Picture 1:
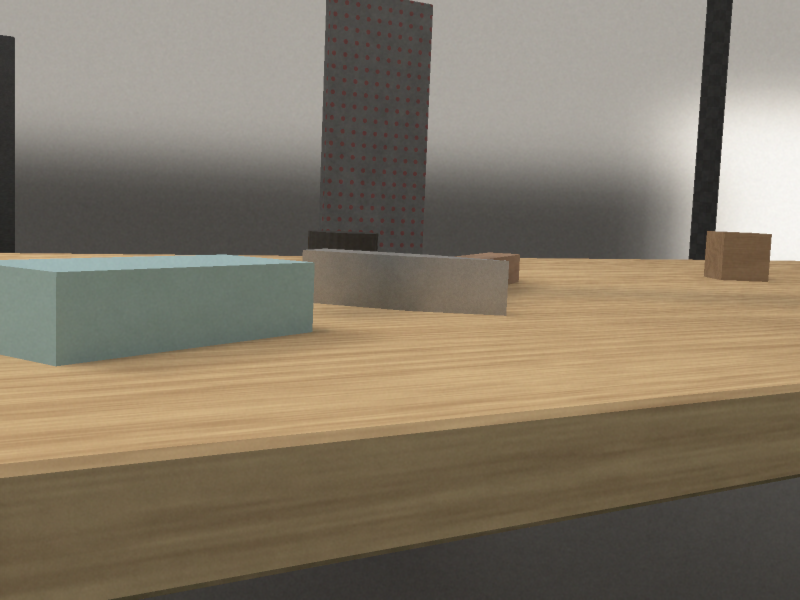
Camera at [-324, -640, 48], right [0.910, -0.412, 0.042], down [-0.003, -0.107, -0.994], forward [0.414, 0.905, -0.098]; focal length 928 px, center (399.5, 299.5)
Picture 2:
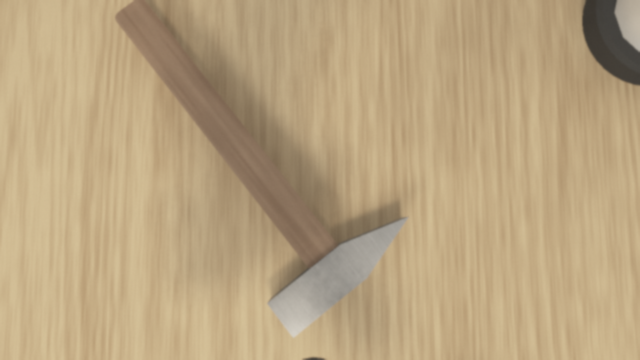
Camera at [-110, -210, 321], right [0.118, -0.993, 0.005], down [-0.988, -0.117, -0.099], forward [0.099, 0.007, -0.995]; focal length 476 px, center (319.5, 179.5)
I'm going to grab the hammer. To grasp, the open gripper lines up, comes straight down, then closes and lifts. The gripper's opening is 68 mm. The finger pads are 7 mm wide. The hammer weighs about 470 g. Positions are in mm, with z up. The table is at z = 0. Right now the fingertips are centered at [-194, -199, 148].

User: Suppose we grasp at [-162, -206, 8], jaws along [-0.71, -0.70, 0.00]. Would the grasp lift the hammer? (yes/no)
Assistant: yes
